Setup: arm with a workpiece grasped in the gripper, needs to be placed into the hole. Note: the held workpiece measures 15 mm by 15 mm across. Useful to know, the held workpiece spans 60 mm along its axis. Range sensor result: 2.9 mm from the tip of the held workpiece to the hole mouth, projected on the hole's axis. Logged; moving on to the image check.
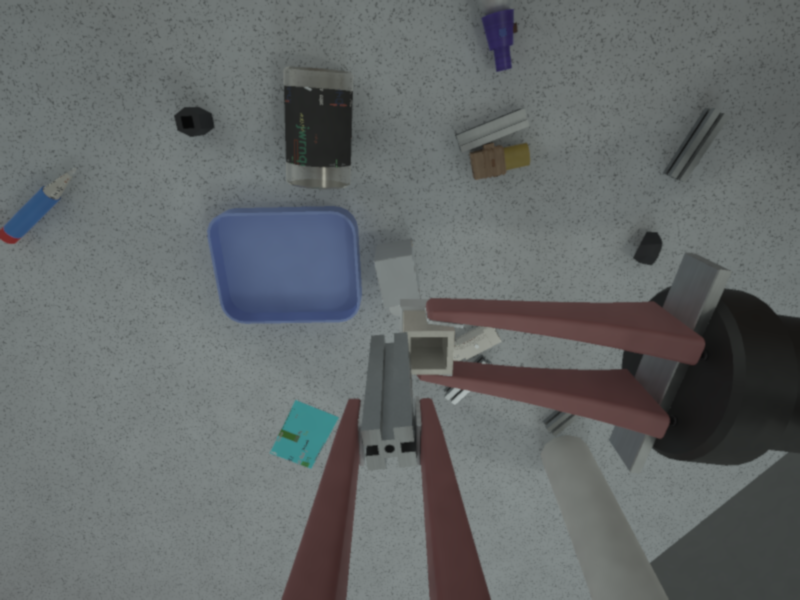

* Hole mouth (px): (428, 353)
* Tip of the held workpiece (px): (391, 349)
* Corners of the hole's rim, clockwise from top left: (410, 337), (448, 337), (446, 369), (410, 369)
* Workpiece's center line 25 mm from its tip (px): (390, 383)
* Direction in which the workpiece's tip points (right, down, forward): [-0.01, -0.39, 0.92]
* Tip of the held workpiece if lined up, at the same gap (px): (429, 357)
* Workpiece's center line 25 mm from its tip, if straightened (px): (390, 383)
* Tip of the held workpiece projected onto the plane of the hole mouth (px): (391, 346)

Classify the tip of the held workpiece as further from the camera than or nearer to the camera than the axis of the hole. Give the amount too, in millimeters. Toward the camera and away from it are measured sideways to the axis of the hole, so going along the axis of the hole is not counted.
5 mm nearer

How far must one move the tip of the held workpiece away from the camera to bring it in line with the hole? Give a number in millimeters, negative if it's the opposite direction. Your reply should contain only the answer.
+5

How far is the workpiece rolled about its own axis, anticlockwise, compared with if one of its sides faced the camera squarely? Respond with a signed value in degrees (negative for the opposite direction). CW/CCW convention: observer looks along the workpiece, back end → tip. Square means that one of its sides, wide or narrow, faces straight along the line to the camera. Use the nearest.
+8

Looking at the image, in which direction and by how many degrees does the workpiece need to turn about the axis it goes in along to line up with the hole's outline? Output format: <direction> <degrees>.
clockwise 7

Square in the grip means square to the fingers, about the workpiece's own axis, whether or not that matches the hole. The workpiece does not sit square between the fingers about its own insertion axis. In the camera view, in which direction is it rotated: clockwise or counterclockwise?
Counterclockwise
